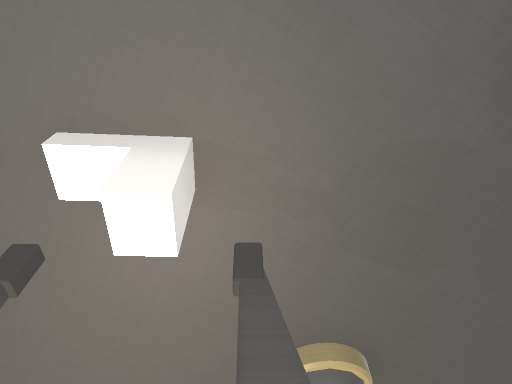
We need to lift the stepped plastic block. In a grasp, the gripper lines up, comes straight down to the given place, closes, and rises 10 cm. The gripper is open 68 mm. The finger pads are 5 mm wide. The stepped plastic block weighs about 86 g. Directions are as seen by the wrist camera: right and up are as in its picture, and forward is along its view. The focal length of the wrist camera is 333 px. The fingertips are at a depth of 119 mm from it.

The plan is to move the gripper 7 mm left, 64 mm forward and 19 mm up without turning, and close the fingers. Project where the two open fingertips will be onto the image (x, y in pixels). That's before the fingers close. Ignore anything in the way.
(104, 196) and (228, 195)

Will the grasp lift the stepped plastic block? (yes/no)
yes

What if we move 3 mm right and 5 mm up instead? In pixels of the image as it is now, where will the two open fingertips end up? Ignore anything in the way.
(50, 238) and (242, 237)

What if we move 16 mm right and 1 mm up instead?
(88, 248) and (278, 247)

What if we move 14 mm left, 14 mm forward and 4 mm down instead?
(32, 256) and (203, 255)

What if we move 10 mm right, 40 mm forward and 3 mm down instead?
(117, 242) and (260, 241)

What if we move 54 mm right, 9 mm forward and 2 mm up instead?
(198, 242) and (375, 242)

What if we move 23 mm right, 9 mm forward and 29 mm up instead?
(117, 170) and (295, 170)
